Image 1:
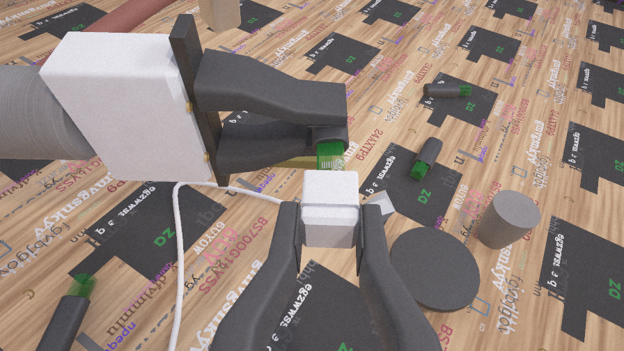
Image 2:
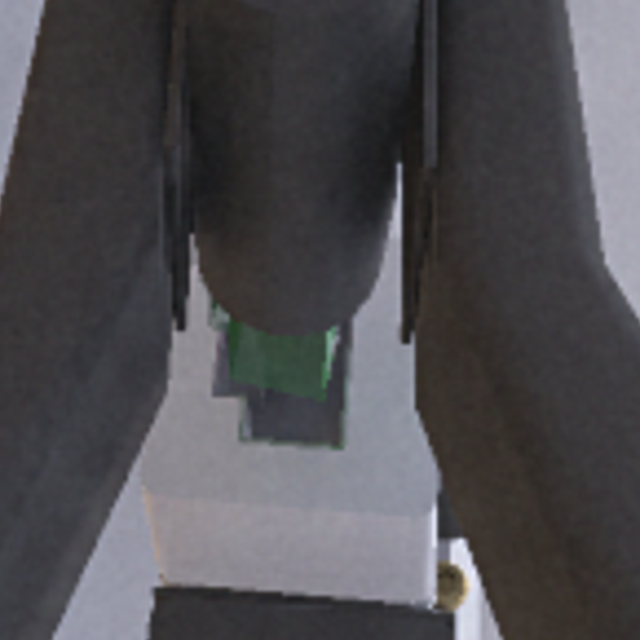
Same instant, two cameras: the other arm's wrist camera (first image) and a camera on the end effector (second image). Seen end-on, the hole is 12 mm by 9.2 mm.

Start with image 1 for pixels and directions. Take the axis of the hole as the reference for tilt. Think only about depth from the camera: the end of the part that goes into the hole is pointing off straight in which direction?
Away from the camera
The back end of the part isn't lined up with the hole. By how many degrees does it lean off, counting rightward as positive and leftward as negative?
-2°
